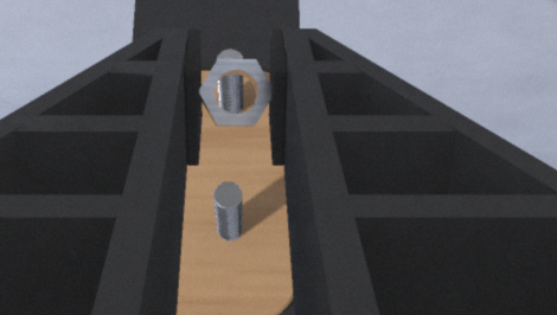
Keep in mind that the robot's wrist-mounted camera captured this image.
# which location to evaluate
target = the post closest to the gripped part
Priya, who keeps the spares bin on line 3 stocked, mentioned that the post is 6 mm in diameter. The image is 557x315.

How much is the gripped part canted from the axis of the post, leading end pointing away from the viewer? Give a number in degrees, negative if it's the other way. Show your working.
Leading end at (234, 95)
10 mm back along its center line: (239, 88)
If it were straight, that would be at (233, 64)
The difference has a component of 22.2 px toward the viewer
At about 6.37 px/mm, that's 22.2 / 6.37 = 3.5 mm
Its back end leans asin(3.5 / 10) = 20° that way, so its leading end points away from the viewer
Answer: 20
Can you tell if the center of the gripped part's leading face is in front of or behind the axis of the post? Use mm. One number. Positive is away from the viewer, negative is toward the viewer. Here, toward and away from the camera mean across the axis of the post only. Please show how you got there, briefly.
Leading end at (234, 95), post at (227, 194)
Gap along the axis ≈ 47.0 mm
Pushed straight on, it lands at (237, 196)
Its miss has a component of 2.4 px toward the viewer
Scale that way ≈ 4.74 px/mm
Offset = 2.4 / 4.74 = 0.5 mm
Answer: -0.5
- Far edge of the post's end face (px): (227, 181)
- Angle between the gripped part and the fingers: 34°
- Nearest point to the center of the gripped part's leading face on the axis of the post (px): (222, 92)
